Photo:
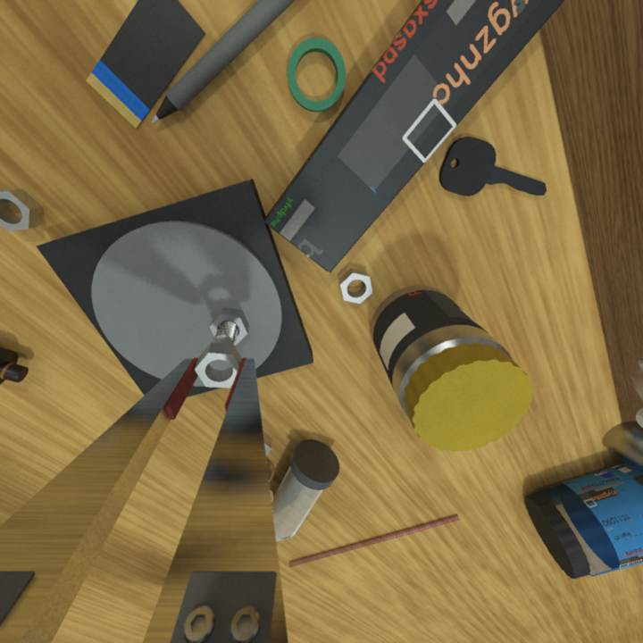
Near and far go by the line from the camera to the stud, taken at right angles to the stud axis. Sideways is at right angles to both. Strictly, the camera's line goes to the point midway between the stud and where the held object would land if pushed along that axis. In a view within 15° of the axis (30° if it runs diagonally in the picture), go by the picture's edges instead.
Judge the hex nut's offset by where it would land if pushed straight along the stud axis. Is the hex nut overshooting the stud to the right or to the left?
right

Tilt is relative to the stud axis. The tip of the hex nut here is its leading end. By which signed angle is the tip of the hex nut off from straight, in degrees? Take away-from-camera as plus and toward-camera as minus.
+4.8°

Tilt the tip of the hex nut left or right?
Right
